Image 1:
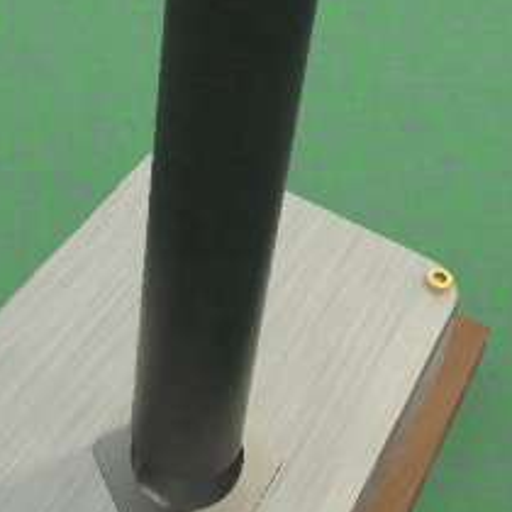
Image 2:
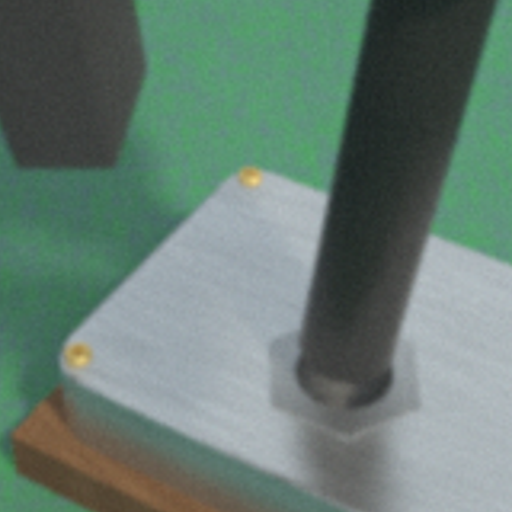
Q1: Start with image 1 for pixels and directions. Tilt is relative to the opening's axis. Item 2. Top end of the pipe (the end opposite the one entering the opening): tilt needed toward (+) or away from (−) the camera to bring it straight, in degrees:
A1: 5°
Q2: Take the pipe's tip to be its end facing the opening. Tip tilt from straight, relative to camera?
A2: 5° toward the camera.
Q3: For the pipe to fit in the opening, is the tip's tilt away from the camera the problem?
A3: No
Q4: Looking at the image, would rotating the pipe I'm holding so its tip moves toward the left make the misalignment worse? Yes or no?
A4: Yes
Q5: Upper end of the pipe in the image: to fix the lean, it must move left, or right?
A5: left
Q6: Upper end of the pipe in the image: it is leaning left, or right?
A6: right
